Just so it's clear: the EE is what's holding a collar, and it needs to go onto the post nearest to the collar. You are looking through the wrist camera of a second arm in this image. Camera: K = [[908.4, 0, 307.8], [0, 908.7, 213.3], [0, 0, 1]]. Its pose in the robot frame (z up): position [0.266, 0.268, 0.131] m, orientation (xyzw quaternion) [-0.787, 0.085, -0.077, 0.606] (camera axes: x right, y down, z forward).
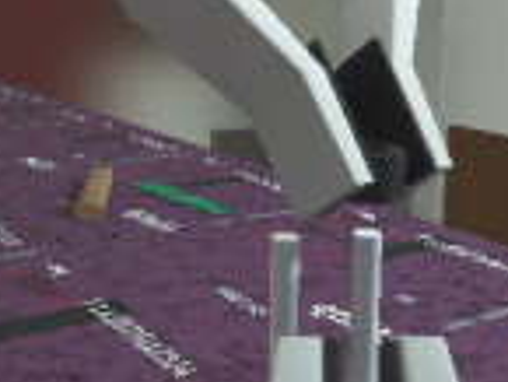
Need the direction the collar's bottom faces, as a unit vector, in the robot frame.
[0.00, 0.00, -1.00]
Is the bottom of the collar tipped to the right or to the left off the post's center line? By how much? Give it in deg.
0°
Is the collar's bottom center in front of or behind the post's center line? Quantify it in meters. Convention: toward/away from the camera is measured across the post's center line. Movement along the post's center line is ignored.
Hard to tell from this view: probably between 0.0080 m in front and 0.0040 m behind. A closer look or another angle would help.
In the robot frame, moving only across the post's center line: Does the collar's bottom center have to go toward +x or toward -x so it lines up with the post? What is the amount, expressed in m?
0.0003 m +x
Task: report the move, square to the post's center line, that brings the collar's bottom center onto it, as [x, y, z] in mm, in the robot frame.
[0.3, -0.6, 0.0]
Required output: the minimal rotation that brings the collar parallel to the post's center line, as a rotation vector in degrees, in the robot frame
[0, 0, 0]
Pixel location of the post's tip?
(367, 232)
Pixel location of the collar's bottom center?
(366, 194)
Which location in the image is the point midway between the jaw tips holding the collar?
(377, 194)
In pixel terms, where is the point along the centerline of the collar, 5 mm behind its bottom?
(367, 171)
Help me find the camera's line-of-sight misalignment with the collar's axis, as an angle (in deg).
77
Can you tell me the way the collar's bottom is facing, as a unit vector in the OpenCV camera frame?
[-0.02, 0.97, 0.25]
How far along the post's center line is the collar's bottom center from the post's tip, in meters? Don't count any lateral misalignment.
0.0082 m
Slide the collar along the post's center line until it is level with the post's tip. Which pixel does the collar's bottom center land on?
(365, 232)
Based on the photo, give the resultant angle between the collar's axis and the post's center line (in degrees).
0
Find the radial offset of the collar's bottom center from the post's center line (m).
0.0007
